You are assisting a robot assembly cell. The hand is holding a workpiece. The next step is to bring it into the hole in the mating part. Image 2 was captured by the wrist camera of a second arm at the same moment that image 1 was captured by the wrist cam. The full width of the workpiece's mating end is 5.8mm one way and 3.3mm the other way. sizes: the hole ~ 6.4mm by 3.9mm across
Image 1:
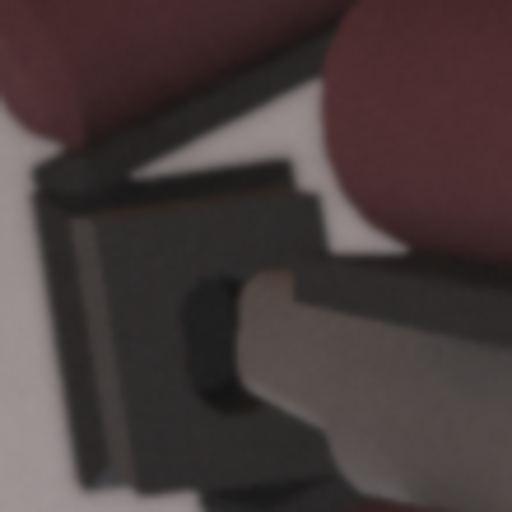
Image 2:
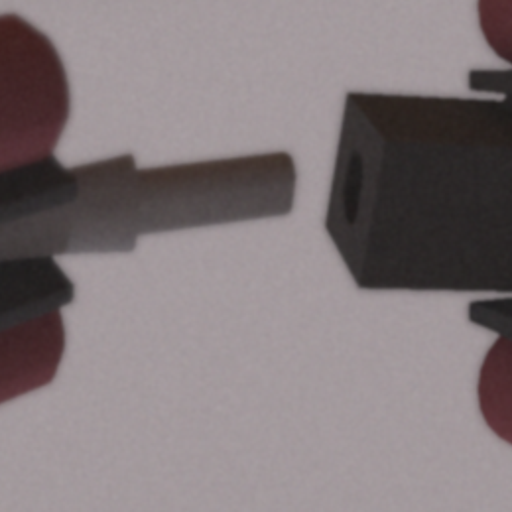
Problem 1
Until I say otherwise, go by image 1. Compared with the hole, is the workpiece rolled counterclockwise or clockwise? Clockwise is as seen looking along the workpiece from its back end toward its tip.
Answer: Clockwise
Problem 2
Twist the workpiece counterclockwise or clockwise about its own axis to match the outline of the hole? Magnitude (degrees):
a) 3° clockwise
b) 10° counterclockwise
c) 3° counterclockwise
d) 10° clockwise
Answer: b
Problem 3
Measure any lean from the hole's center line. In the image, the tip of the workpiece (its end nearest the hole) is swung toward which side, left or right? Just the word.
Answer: left
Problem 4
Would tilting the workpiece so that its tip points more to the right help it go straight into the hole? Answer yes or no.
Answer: yes
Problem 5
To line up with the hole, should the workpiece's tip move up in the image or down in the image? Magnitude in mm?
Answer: 0.9 mm down
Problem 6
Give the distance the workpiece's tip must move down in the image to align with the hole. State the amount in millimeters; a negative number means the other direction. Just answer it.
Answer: 0.9
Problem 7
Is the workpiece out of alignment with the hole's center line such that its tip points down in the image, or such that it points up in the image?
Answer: Up
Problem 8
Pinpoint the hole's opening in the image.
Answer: (230, 345)
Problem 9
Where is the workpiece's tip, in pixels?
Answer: (273, 333)
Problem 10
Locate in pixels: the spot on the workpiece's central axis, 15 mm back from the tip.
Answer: (396, 387)
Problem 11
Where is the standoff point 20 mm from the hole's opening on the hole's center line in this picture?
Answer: (300, 378)
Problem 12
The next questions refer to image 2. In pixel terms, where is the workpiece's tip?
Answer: (287, 183)
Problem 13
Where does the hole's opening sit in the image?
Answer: (352, 187)
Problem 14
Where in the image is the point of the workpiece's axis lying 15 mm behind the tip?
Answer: (109, 206)
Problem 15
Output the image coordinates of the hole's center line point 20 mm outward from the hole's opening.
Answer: (115, 178)
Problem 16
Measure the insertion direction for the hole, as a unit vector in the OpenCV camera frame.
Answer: [0.99, 0.06, 0.16]
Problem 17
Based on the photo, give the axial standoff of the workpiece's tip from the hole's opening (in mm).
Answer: 6.0
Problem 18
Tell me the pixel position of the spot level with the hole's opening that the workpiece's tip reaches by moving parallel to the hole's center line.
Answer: (357, 185)
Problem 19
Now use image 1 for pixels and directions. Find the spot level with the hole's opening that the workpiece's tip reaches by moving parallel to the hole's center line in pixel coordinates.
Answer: (253, 325)
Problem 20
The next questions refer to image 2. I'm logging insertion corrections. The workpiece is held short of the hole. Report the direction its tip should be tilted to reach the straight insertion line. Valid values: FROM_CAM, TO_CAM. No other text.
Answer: TO_CAM
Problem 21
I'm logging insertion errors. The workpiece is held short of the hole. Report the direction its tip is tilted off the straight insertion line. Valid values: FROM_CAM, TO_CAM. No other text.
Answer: FROM_CAM
